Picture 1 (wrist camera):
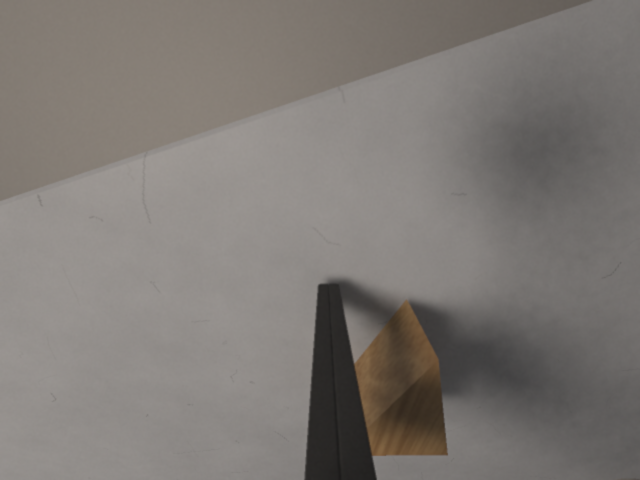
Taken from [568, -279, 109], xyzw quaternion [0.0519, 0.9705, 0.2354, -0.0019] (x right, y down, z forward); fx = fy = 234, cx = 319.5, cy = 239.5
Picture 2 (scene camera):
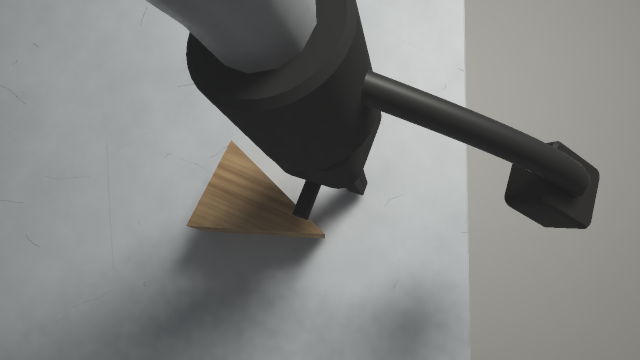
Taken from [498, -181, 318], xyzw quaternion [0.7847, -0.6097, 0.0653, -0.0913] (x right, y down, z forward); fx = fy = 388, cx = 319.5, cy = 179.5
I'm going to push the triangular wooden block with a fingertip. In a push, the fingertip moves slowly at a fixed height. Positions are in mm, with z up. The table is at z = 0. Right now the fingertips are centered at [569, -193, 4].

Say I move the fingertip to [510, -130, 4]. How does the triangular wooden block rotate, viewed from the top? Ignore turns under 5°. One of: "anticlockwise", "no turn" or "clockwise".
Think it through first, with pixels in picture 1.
The push goes from [327, 289] to [421, 353].
In picture 1, it goes mostly right.
The center of mass is at [394, 393]. Projected to the push's height, it's at [387, 370].
The push's line passes above the center of mass.
Pushing right, above the center of mass, turns it clockwise.
Answer: clockwise
